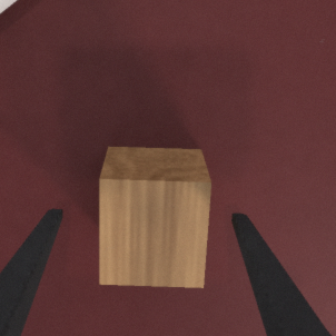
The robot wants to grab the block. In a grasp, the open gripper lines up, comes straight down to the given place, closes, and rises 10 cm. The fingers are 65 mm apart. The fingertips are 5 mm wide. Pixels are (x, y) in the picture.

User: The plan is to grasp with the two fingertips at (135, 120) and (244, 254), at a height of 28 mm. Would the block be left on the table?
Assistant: Yes.
